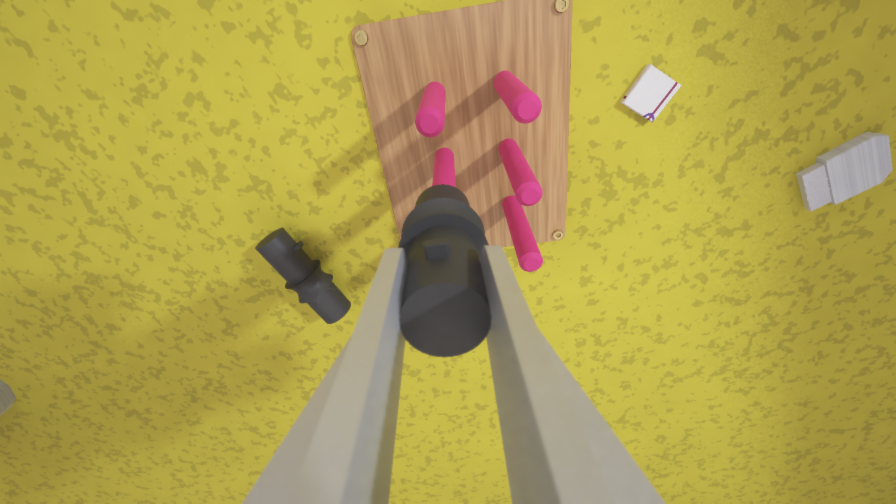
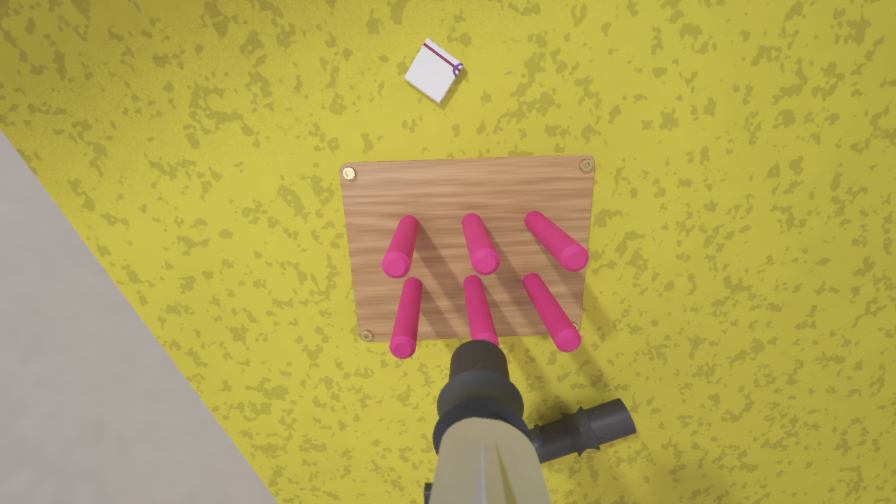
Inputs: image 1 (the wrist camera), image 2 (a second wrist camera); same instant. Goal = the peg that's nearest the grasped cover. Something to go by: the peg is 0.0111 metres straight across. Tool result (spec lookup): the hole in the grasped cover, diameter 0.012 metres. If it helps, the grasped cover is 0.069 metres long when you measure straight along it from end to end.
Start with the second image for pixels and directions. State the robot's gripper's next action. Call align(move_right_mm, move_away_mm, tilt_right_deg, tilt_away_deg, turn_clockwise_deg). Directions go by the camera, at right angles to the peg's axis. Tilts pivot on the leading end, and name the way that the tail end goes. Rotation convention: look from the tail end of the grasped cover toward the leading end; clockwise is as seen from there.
align(4.2, 1.2, 4, 3, 0)
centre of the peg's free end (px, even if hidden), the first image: (443, 207)
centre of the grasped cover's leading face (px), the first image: (442, 210)
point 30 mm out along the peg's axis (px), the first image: (442, 244)
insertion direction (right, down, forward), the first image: [0.00, -0.53, 0.85]
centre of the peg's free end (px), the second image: (486, 346)
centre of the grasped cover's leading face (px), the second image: (478, 364)
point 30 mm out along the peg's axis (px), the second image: (497, 396)
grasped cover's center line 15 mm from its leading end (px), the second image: (479, 389)
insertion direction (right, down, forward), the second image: [-0.02, -0.31, 0.95]
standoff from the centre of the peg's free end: 12.5 mm
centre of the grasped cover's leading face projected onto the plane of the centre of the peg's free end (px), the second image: (475, 346)
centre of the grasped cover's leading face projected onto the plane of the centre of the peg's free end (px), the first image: (442, 197)

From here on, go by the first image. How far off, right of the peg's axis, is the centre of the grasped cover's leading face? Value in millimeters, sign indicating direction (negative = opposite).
-0.3
